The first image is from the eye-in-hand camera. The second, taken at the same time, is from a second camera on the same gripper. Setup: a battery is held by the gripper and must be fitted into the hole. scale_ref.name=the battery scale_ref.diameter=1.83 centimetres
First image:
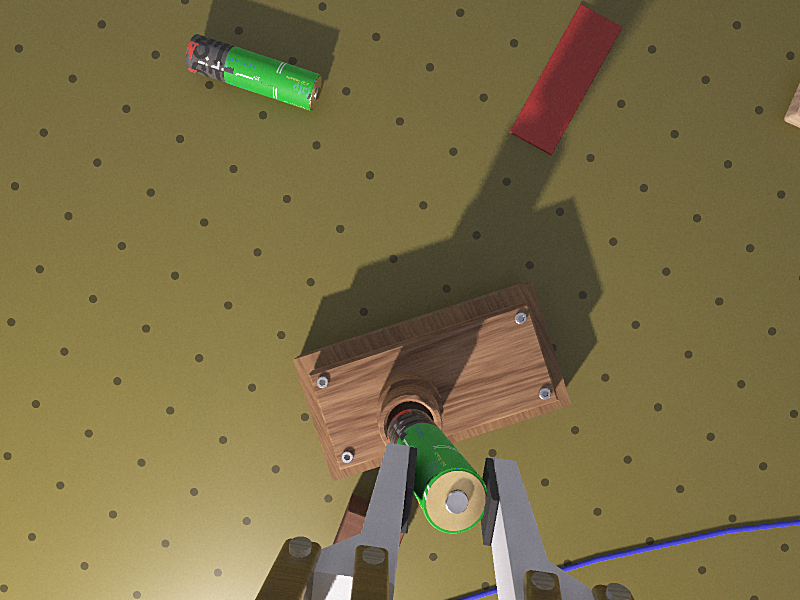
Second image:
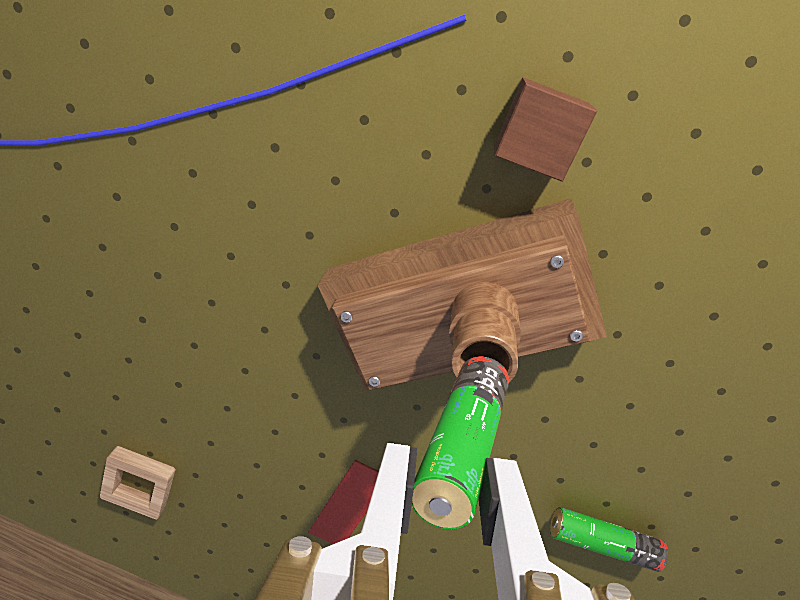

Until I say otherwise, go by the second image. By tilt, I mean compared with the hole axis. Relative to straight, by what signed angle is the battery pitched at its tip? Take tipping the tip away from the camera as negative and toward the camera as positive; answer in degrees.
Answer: -2°
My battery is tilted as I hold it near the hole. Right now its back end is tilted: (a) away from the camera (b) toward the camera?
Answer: b
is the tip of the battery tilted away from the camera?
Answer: yes
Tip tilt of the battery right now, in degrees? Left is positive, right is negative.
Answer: -10°
